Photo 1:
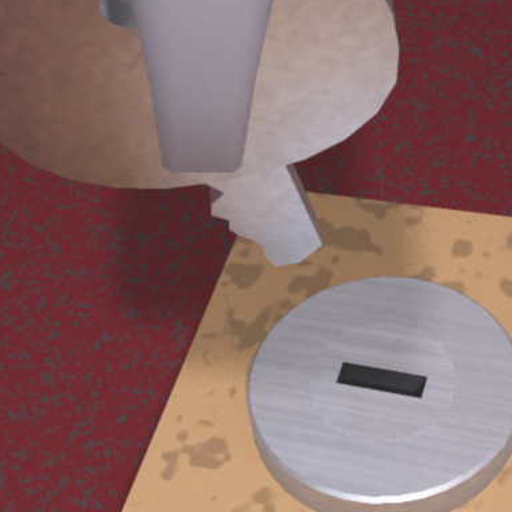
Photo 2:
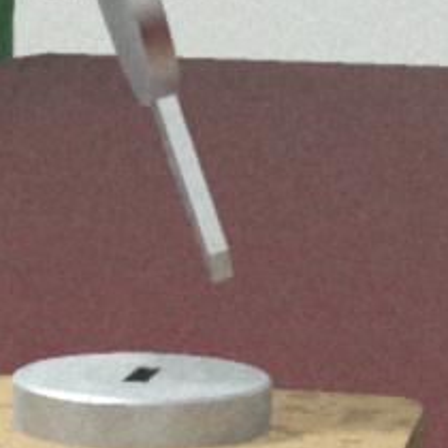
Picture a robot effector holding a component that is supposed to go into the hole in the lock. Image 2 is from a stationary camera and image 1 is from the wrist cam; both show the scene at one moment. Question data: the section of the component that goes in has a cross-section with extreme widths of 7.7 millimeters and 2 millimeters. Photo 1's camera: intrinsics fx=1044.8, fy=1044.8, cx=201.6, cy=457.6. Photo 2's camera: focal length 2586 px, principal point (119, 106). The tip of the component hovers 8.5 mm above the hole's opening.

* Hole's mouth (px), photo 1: (381, 380)
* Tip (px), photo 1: (286, 254)
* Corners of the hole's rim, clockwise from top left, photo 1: (343, 362), (427, 376), (421, 398), (335, 383)
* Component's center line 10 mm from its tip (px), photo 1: (261, 210)
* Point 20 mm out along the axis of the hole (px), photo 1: (373, 234)
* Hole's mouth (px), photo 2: (142, 375)
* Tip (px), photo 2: (222, 279)
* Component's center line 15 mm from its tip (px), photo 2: (176, 141)
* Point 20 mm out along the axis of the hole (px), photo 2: (144, 176)
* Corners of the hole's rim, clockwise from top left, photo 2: (121, 381), (138, 367), (162, 368), (146, 383)
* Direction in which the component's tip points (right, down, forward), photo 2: [0.32, 0.95, -0.01]
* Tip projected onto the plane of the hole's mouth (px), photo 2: (221, 360)
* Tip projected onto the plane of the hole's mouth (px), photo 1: (295, 311)

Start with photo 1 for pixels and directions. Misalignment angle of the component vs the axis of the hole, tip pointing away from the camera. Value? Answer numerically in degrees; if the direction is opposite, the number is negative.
19

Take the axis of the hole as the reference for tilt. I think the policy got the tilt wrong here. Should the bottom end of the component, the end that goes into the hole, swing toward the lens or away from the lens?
toward

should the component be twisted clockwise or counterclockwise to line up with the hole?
clockwise

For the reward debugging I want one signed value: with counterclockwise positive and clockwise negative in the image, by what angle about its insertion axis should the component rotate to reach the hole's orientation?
-19°

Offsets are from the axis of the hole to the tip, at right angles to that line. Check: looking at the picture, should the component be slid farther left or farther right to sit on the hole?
Farther right

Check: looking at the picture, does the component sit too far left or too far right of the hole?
Too far left

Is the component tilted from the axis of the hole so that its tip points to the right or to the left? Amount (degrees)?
Right, 7°

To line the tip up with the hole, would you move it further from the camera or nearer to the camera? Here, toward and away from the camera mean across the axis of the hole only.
Nearer

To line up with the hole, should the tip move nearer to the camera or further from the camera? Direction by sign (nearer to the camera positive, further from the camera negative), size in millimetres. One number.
9.5
